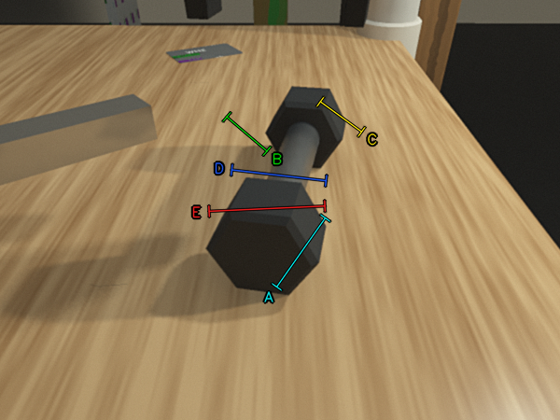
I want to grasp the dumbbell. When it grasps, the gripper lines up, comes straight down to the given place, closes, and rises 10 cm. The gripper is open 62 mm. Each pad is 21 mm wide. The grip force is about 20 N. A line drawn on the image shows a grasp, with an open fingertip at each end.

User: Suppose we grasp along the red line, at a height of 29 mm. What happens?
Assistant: It slips out of the fingers as they lift.
